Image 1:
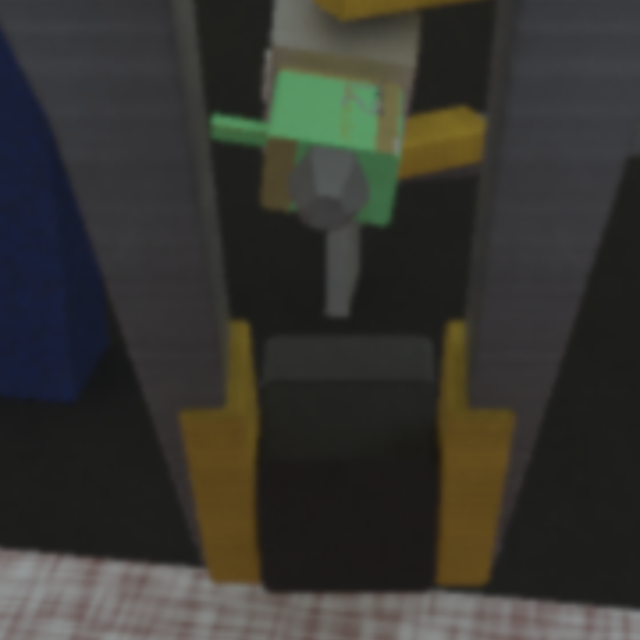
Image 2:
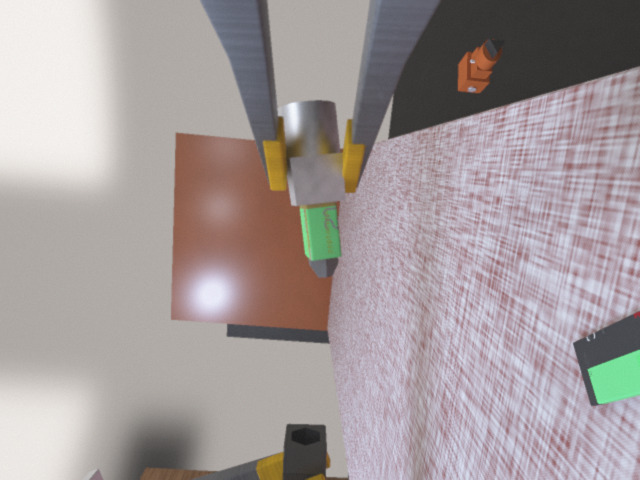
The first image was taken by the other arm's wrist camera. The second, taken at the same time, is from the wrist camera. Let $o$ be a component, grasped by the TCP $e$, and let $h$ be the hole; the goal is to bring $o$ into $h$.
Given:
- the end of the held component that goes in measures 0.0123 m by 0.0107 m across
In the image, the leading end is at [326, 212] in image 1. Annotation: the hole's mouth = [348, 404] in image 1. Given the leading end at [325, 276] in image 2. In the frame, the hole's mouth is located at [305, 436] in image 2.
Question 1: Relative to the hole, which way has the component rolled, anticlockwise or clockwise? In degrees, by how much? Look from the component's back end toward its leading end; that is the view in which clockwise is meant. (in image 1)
Anticlockwise, 8°
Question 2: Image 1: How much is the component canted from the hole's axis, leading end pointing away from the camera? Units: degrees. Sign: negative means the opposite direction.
9
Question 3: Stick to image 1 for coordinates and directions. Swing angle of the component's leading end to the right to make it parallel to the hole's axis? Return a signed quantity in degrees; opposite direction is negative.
2
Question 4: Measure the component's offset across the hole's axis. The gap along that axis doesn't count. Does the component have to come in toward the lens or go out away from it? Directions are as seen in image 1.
in
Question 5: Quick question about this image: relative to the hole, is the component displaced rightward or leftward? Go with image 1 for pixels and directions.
It's displaced leftward.
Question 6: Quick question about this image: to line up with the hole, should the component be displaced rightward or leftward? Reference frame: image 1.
It should be displaced rightward.
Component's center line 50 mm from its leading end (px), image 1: [343, 44]
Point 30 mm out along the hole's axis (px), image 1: [349, 280]
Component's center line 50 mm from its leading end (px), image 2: [310, 145]
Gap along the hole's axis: 62.7 mm
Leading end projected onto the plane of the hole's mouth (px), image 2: [319, 431]
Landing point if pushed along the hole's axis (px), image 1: [317, 446]
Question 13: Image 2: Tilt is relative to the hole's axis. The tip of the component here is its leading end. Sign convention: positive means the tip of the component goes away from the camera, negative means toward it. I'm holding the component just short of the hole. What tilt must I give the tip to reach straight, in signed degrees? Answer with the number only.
-3
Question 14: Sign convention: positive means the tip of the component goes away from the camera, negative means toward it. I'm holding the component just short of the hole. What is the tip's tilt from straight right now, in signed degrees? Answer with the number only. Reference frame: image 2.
3
